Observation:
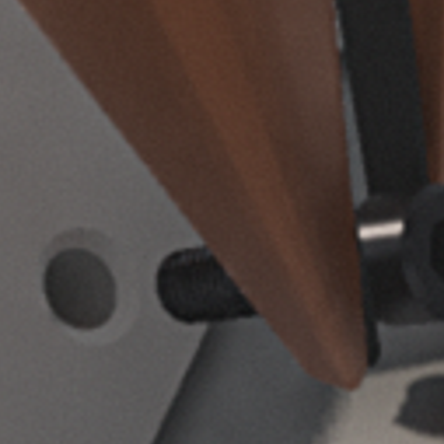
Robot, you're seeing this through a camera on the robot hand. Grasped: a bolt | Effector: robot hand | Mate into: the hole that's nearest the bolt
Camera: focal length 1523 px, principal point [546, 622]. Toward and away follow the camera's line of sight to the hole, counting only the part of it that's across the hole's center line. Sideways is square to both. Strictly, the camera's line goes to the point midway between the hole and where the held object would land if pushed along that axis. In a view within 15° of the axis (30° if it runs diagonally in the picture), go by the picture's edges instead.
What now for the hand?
Swing the bolt's rear end 4 degrees up in the image and 4 degrees closer to the camera, pivoting on its tip. Shift the bolt 2.0 mm up in the image and 2.0 mm closer to the camera. Then slide it straight in.
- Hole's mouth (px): [89, 286]
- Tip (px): [183, 287]
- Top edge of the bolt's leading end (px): [173, 251]
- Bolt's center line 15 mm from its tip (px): [312, 270]
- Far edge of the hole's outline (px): [123, 277]
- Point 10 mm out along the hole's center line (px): [155, 268]
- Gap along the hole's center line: 10.0 mm
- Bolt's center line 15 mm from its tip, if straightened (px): [297, 257]
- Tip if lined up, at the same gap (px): [155, 268]
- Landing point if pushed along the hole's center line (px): [117, 304]
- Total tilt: 6 degrees
